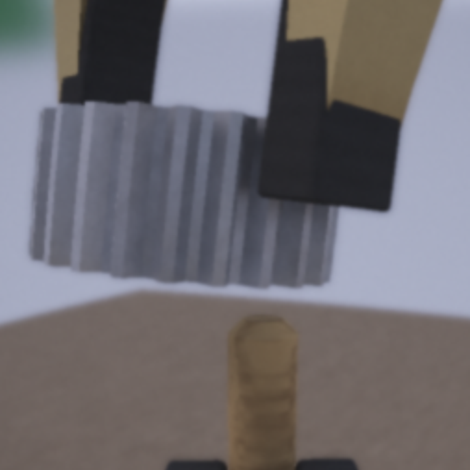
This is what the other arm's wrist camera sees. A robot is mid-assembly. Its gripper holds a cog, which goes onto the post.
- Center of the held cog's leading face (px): (179, 263)
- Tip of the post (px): (263, 318)
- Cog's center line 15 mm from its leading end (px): (190, 153)
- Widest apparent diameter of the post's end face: 41 px
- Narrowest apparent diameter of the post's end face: 8 px
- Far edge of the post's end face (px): (262, 314)
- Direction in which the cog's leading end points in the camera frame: [-0.12, 0.96, 0.26]
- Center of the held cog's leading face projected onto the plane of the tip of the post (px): (180, 315)
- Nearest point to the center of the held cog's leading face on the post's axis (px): (263, 265)
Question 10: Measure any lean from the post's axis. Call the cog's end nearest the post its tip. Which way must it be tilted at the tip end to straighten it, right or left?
right
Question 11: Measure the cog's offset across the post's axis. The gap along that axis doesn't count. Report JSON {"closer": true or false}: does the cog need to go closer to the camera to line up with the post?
{"closer": true}
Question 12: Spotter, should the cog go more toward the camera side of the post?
Yes
